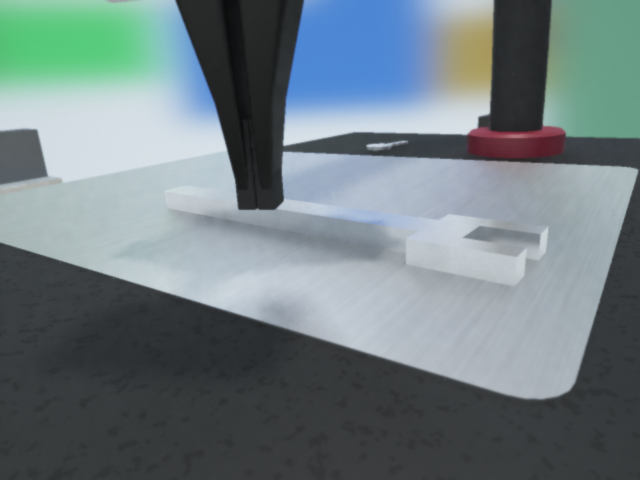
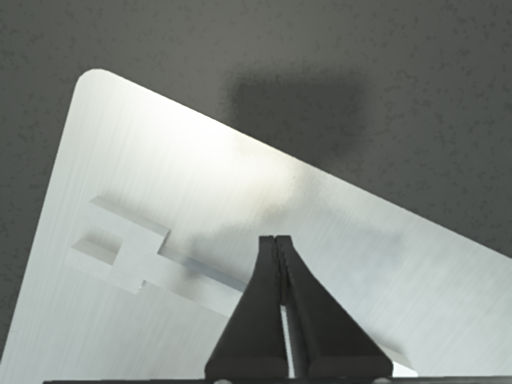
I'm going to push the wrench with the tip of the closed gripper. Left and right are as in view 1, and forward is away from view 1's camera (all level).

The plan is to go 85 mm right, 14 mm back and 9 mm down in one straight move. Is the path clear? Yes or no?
Yes
